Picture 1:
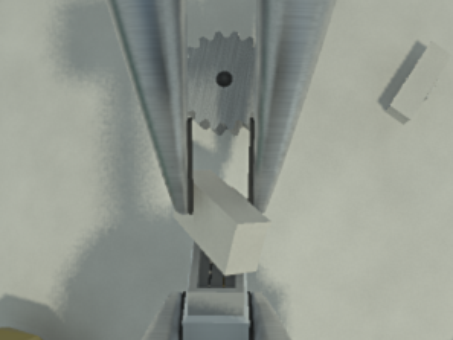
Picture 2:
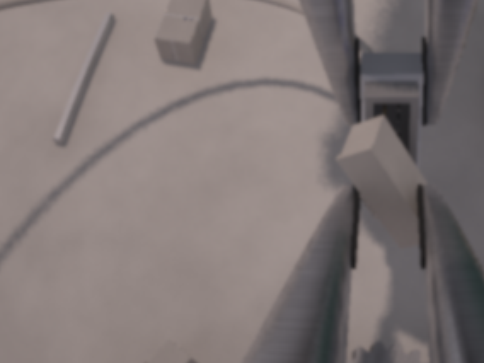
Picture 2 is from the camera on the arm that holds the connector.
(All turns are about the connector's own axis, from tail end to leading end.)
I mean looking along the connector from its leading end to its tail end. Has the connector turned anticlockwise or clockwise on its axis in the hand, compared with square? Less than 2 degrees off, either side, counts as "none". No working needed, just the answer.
Clockwise

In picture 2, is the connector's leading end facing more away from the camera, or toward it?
Away
